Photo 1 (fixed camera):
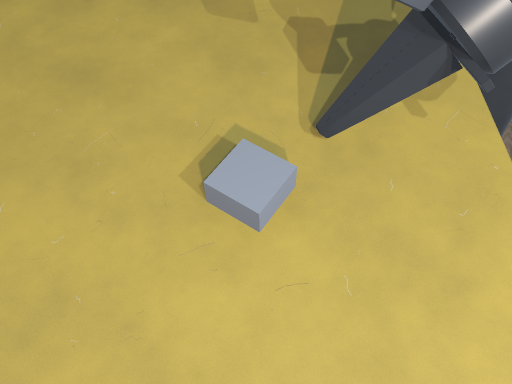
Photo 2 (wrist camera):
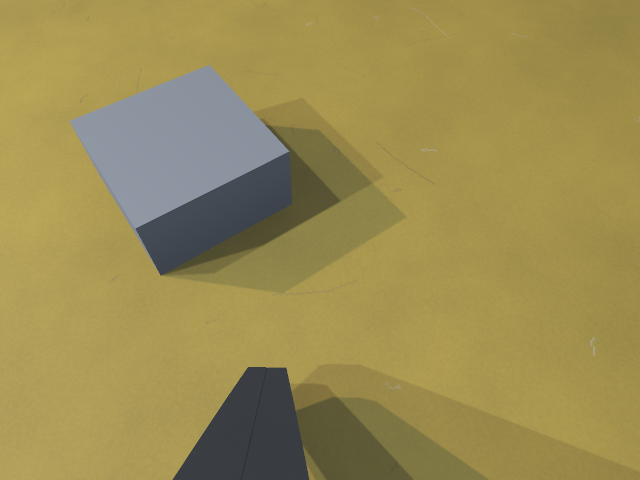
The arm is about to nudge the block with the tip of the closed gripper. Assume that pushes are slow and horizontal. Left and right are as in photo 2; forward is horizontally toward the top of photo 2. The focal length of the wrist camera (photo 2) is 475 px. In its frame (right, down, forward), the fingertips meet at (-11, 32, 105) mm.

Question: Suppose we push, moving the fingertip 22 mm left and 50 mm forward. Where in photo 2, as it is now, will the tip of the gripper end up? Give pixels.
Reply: (200, 205)

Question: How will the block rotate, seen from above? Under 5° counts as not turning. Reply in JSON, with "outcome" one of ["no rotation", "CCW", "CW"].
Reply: {"outcome": "no rotation"}
